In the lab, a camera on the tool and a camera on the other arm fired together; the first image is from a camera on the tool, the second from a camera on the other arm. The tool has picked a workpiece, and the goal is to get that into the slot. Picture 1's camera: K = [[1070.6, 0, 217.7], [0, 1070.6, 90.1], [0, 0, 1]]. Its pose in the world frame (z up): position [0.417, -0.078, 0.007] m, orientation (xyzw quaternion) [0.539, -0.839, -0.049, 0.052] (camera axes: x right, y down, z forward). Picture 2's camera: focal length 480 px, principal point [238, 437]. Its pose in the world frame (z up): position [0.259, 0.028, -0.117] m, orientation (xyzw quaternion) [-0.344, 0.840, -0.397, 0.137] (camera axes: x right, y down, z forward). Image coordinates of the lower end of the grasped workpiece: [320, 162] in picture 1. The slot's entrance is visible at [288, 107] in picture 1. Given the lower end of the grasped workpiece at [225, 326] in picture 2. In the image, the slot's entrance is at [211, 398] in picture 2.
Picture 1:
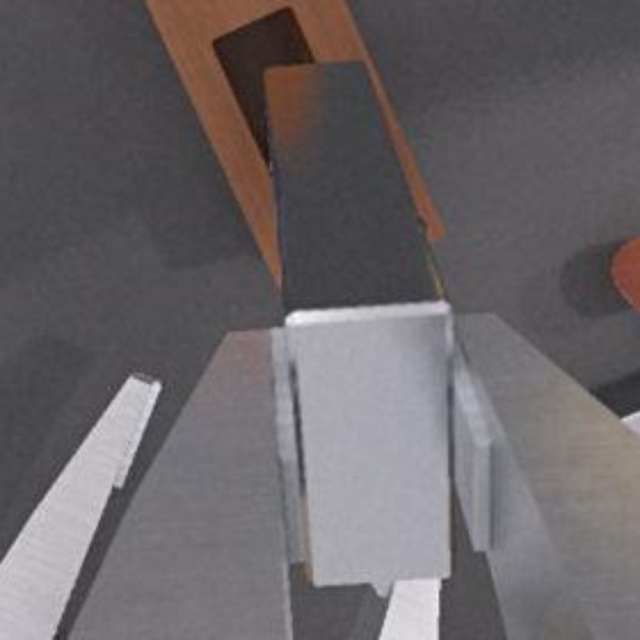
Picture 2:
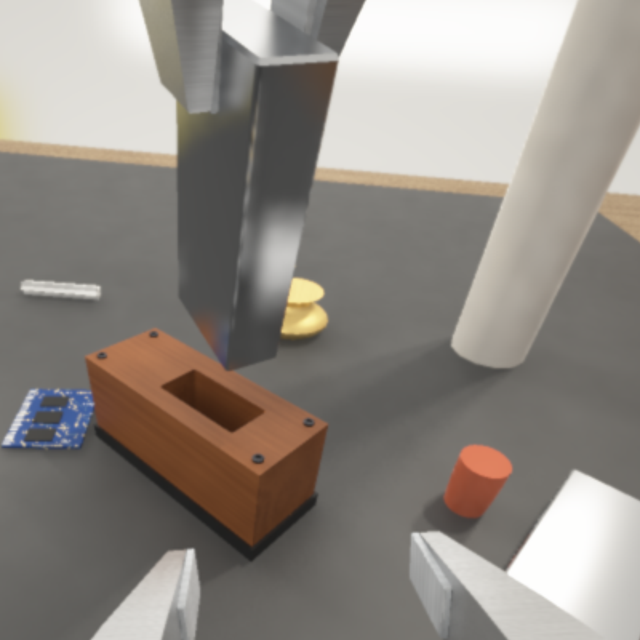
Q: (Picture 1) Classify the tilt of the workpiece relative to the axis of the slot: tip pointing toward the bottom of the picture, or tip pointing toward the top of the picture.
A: Up
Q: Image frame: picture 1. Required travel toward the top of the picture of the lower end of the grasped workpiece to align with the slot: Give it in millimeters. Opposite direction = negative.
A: 5.4
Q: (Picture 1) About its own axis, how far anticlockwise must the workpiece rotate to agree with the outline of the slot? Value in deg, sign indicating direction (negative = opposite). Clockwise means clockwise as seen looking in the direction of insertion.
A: 19
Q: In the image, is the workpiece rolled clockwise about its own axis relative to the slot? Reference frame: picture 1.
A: Yes
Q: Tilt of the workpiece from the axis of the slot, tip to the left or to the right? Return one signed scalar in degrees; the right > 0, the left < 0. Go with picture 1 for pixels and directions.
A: 2
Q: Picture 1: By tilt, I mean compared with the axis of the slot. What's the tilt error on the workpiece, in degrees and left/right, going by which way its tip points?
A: 2° right
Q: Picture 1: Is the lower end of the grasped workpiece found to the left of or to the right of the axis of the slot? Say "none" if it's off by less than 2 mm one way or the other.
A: Right
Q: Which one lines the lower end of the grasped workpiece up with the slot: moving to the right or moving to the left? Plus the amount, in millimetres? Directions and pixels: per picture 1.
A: 3.0 mm left
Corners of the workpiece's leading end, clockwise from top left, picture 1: [268, 70], [361, 62], [369, 248], [282, 254]
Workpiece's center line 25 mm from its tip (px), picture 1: [332, 223]
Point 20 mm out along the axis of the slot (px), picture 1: [297, 122]
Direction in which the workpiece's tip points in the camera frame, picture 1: [0.01, -0.37, 0.93]
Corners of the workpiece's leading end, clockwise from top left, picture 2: [180, 298], [223, 288], [273, 357], [227, 371]
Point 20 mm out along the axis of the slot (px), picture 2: [211, 355]
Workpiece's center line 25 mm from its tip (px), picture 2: [230, 265]
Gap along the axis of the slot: 34.4 mm
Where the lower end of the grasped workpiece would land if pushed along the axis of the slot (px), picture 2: [223, 404]
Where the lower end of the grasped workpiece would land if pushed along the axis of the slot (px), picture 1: [301, 131]
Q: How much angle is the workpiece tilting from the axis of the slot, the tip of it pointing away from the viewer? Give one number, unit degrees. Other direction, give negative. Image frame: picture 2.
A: 13
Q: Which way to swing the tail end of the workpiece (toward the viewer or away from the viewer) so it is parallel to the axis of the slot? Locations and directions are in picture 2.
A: Away
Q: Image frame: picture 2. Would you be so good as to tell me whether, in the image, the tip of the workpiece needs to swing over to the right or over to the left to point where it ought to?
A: It needs to swing 3° over to the right.
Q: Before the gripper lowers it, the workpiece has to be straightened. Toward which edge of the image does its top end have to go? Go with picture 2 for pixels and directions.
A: Left
